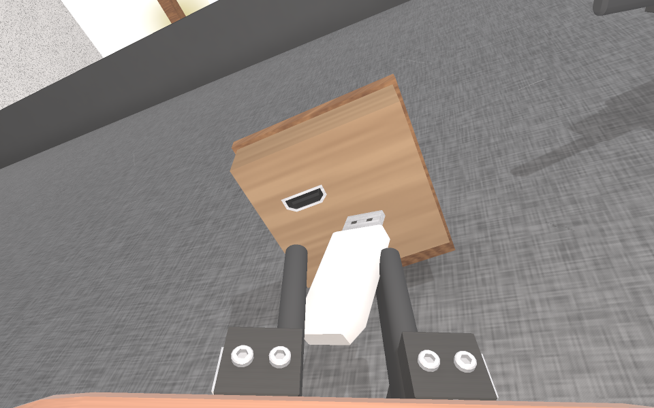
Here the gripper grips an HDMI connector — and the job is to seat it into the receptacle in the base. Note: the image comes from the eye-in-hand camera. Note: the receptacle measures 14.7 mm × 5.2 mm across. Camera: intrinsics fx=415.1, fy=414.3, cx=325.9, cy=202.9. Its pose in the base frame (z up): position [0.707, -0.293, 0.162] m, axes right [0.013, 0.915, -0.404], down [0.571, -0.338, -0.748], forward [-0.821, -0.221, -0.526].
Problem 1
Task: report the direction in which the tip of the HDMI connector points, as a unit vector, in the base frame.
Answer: [-0.94, 0.35, 0.01]
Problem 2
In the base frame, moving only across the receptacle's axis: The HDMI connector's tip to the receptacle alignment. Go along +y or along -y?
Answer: -y
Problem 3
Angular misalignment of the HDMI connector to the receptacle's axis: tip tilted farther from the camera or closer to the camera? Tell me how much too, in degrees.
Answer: 8.0° closer
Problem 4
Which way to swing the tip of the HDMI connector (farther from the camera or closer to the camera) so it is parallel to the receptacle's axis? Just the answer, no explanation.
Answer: farther
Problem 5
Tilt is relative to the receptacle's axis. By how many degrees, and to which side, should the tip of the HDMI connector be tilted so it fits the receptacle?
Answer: 18.9° to the left
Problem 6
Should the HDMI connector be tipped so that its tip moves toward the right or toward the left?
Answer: Its tip should move toward the left.
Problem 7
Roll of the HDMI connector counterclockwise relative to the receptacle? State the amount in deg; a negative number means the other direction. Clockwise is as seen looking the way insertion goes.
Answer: 4.7
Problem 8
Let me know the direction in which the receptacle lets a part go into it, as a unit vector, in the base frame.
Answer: [-1.00, 0.00, 0.00]
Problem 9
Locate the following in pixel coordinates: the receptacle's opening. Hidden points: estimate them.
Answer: (305, 199)
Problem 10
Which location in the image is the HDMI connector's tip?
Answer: (367, 217)
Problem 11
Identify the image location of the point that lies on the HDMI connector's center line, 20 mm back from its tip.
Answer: (352, 259)
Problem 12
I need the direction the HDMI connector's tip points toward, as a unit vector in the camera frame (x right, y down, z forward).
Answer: [0.30, -0.66, 0.69]
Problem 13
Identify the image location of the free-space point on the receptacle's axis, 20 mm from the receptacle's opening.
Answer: (303, 232)
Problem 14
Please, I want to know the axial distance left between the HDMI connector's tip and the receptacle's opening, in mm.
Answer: 13.2
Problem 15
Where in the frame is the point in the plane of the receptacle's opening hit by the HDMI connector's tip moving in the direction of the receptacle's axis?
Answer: (364, 196)
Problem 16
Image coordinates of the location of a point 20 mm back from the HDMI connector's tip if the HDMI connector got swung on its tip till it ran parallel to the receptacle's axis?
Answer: (373, 254)
